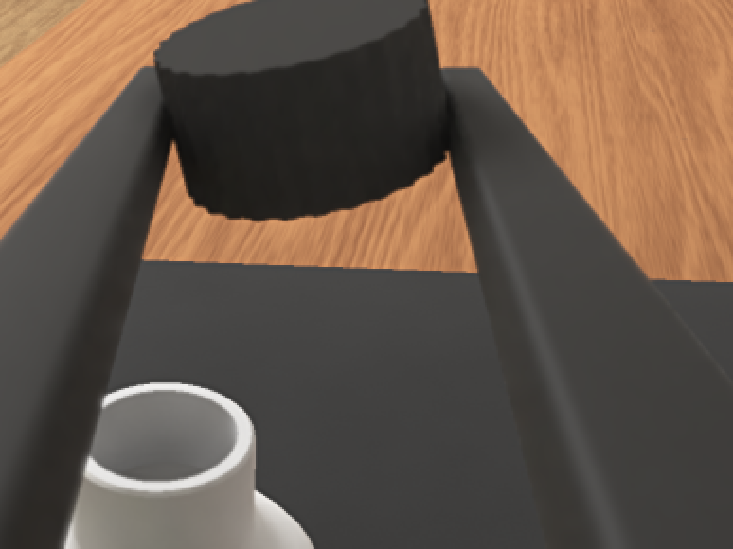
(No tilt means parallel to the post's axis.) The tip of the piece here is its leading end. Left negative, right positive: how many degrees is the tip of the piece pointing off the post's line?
12.6°
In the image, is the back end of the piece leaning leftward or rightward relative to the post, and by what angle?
Leftward, 12.6°
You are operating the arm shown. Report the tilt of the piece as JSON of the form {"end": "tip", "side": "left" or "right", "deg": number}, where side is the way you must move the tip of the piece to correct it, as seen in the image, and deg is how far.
{"end": "tip", "side": "left", "deg": 12.6}
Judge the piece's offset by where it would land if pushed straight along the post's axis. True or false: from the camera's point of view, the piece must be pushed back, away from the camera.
True
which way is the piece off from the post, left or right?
right
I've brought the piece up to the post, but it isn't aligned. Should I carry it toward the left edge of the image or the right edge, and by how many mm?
The left edge, 19 mm
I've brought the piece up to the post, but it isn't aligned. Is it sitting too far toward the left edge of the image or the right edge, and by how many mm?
The right edge, 19 mm
